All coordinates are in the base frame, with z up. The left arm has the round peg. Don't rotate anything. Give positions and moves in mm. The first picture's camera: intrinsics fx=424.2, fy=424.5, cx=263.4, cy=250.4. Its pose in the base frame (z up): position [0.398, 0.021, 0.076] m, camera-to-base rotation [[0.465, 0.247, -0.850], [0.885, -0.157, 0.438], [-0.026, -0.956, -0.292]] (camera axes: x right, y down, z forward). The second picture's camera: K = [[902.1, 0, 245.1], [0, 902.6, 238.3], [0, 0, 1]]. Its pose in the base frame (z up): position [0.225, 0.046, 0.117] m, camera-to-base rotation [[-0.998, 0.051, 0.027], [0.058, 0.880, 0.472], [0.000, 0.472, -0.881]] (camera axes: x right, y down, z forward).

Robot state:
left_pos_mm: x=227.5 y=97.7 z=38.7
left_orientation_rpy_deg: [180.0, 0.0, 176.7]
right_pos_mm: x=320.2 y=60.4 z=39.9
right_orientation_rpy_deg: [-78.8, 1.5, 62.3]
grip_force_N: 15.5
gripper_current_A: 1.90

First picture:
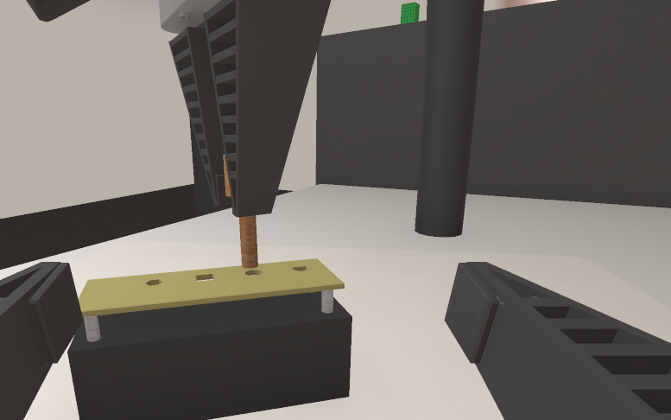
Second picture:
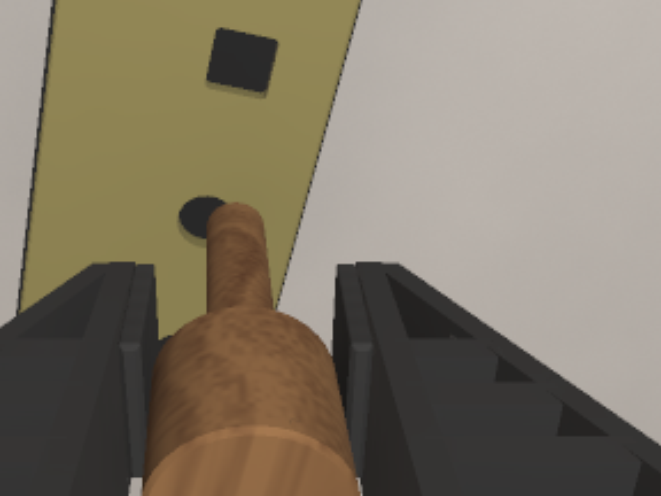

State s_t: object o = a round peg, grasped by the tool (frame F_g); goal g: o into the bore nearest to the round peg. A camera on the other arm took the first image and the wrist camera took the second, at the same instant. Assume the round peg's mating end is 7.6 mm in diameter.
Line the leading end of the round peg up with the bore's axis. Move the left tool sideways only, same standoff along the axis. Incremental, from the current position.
x=3.9 y=0.0 z=0.0
